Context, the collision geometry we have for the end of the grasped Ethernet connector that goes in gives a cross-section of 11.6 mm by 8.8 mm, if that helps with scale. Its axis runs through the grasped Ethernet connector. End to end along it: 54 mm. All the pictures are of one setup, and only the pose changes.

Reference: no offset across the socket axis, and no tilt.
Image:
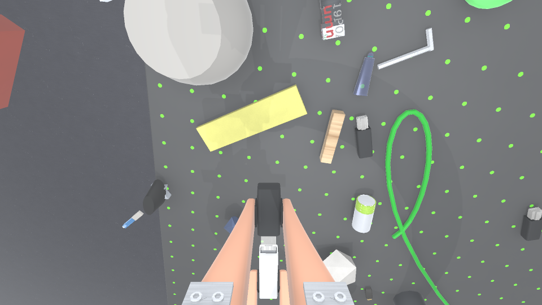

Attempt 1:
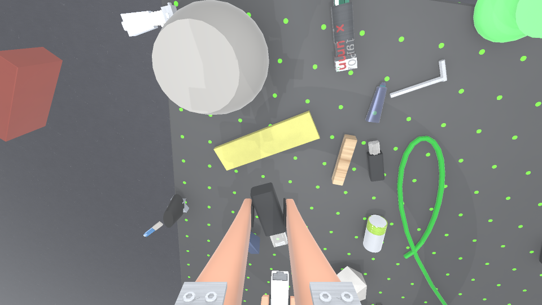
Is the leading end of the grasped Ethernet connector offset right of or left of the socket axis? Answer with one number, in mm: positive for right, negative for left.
0.0

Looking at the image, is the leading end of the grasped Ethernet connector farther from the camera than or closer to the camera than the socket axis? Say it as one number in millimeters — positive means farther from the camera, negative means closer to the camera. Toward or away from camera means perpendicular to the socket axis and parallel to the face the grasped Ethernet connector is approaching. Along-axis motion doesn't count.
0.1

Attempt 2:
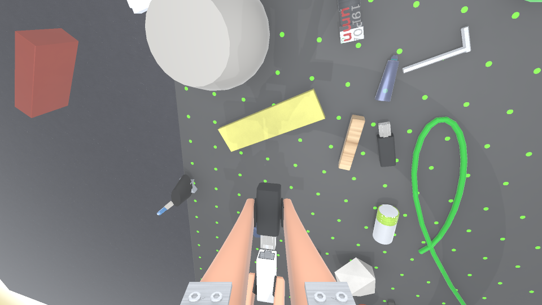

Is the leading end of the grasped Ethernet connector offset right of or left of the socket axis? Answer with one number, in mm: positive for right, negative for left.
1.4

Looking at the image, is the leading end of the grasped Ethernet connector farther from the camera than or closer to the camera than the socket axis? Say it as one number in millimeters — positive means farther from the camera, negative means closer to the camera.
-0.9

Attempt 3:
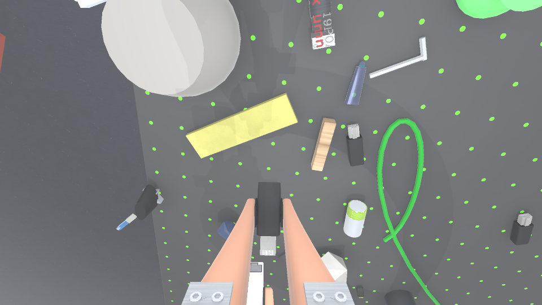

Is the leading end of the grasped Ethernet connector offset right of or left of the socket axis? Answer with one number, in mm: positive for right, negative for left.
10.9

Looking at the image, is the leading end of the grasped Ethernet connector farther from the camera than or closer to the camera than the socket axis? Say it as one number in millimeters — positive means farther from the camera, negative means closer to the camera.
-7.5

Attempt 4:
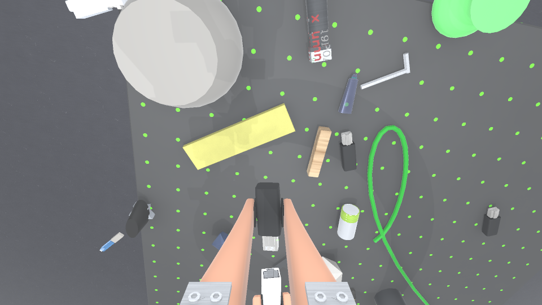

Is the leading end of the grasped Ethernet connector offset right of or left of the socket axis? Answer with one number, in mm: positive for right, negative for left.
-0.2

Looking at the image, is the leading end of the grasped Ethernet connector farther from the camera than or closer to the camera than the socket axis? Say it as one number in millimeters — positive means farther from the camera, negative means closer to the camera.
1.5

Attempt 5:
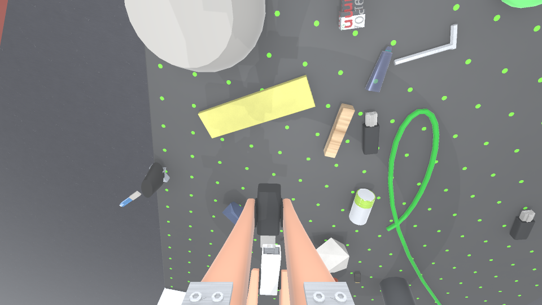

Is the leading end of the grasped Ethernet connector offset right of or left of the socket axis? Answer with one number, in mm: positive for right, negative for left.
-3.4

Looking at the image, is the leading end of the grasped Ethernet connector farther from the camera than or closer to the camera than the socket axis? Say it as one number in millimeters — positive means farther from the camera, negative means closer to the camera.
3.4

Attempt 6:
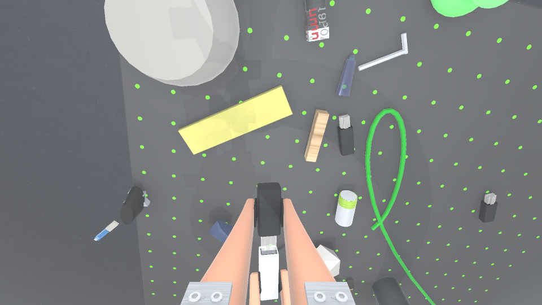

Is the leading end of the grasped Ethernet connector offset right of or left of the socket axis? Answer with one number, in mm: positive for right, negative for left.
-0.1

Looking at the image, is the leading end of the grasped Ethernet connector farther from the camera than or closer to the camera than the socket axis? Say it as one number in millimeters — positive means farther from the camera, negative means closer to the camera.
0.1
